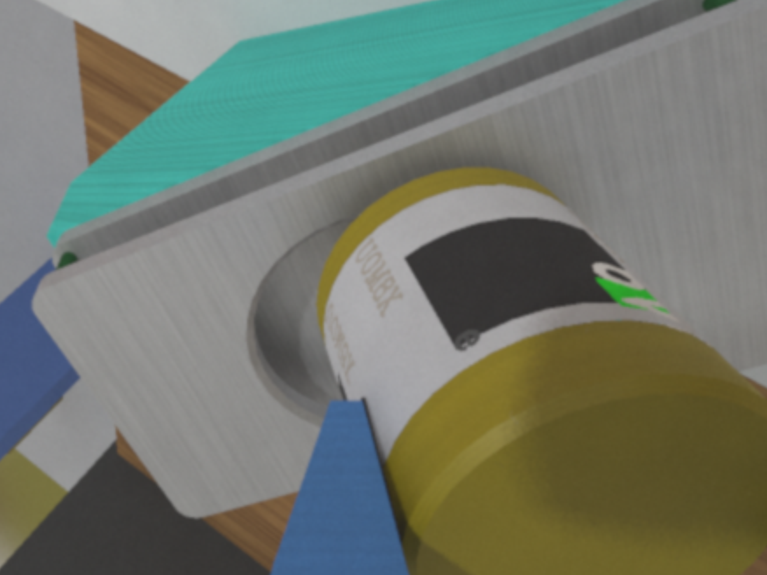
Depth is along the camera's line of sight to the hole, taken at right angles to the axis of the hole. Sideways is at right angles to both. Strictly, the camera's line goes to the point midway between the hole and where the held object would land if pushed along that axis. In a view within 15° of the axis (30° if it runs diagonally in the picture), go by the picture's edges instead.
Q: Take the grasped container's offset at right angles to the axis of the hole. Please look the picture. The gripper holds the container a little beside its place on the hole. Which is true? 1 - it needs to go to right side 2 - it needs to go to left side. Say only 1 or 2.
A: 2
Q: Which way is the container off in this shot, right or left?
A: It's off to the right.
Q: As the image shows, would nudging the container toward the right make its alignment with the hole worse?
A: Yes
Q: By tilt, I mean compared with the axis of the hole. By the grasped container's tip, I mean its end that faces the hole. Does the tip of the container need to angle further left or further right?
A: Further right
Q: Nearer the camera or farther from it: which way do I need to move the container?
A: Farther from it.
